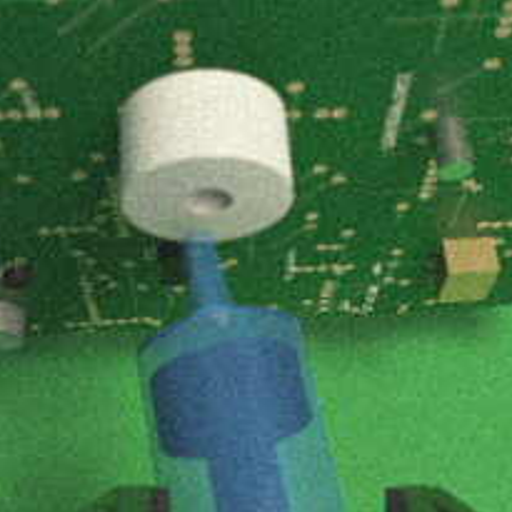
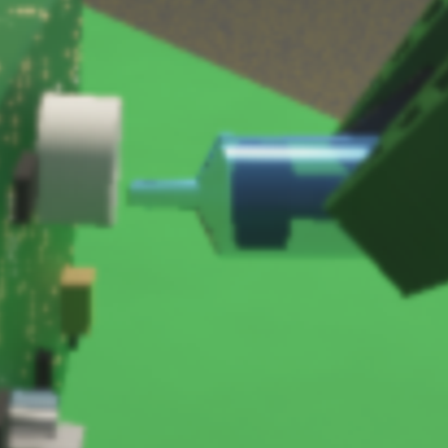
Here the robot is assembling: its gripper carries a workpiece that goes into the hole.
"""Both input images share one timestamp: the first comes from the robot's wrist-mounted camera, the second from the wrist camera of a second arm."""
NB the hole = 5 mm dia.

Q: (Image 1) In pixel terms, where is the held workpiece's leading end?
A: [197, 237]
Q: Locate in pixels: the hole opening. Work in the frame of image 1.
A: [208, 201]
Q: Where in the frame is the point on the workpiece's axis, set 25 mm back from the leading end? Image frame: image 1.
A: [247, 484]
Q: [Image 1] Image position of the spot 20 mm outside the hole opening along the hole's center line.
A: [220, 398]
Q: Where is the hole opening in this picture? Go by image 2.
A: [116, 163]
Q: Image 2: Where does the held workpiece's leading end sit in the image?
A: [130, 193]
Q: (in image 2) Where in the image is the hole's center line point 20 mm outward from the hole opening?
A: [270, 172]
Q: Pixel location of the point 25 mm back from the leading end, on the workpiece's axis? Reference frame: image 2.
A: [319, 196]
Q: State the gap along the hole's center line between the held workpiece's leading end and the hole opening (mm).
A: 2.0 mm
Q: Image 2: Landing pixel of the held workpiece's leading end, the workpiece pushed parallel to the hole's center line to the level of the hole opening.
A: [114, 193]
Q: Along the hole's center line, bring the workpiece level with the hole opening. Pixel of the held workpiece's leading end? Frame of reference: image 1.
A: [196, 220]
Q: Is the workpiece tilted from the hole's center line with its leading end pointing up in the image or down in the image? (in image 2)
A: Down
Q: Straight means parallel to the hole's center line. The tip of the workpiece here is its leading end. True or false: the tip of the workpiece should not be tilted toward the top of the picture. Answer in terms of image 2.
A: False
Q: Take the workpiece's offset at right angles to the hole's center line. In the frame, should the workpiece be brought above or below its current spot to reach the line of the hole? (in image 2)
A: Above
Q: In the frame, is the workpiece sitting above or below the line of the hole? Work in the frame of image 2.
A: Below
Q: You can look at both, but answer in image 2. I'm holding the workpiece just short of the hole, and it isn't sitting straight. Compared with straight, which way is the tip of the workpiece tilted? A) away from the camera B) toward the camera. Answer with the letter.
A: B
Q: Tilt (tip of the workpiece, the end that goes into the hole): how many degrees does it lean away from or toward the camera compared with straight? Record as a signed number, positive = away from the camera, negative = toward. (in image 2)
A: -7°
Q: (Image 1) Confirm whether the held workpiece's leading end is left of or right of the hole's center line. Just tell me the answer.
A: Left
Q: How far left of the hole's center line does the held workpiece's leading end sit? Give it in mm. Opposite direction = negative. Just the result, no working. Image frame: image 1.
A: 1.3
